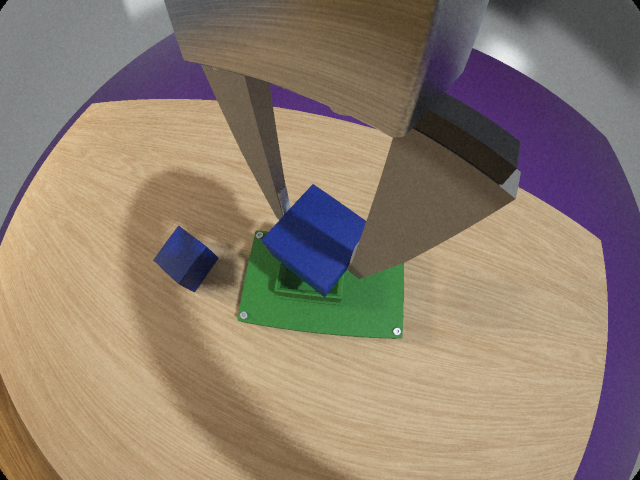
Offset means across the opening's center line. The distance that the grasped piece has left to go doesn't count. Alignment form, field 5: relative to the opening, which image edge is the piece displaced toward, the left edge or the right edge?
Right edge
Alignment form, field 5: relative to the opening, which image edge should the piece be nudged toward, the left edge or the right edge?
Left edge
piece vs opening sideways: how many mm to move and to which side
6 mm, left
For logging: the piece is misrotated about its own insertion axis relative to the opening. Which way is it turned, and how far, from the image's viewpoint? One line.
clockwise 32 degrees
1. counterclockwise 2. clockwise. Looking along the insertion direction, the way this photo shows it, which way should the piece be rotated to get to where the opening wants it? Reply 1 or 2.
1
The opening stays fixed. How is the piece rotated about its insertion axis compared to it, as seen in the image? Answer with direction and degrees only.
clockwise 32 degrees
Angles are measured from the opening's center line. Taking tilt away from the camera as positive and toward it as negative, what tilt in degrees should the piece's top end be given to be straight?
+6°
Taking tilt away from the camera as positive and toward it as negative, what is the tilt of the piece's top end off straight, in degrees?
-6°
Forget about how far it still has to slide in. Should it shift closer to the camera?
No
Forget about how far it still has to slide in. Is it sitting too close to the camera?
Yes
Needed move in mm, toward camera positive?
-3 mm
